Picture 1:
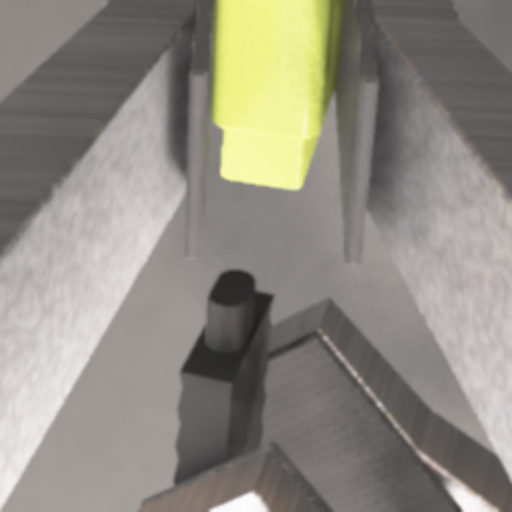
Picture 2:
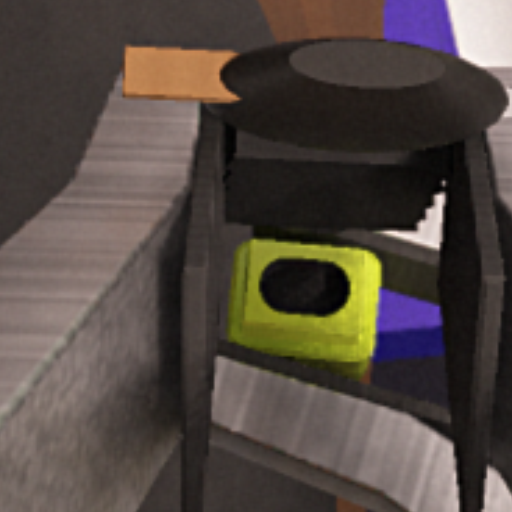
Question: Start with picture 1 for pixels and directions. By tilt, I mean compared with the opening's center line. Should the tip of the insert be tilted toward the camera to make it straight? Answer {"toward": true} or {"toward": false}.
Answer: {"toward": true}

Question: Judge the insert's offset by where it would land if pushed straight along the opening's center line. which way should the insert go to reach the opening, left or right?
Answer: right

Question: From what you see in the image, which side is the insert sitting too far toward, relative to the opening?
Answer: The left

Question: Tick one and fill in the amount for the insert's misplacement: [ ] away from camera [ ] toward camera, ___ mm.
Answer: Away from camera, 0.6 mm

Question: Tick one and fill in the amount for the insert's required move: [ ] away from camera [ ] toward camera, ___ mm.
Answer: Toward camera, 0.6 mm
